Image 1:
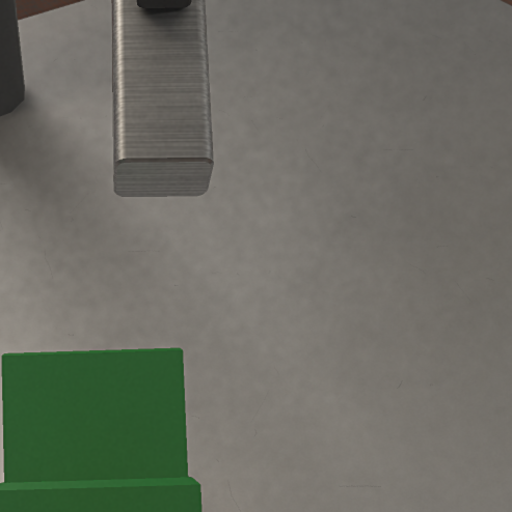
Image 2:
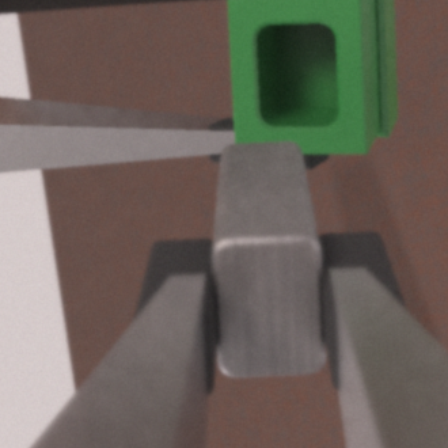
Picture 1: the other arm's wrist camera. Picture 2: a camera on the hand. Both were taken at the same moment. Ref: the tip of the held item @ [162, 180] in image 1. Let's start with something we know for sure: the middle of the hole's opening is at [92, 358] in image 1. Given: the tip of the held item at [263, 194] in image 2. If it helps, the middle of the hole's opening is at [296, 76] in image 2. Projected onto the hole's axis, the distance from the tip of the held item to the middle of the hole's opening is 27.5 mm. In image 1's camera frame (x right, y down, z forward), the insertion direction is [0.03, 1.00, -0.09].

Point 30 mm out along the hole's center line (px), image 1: [86, 167]
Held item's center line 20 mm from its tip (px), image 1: [158, 71]
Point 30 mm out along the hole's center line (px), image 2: [256, 114]
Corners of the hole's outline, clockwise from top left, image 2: [254, 25], [334, 23], [338, 127], [259, 127]
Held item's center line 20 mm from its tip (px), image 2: [265, 243]
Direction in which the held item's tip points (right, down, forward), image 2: [0.03, -0.17, 0.98]
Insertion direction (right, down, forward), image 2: [0.25, -0.15, 0.96]
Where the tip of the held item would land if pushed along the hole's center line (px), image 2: [298, 148]
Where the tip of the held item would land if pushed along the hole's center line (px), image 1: [169, 356]
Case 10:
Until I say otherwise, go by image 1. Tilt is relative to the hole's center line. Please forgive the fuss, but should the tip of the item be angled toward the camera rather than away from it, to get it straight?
No
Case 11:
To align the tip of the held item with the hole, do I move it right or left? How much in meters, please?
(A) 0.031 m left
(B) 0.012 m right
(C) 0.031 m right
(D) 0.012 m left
D
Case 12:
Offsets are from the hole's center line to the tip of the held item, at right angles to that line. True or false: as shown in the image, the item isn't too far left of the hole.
True
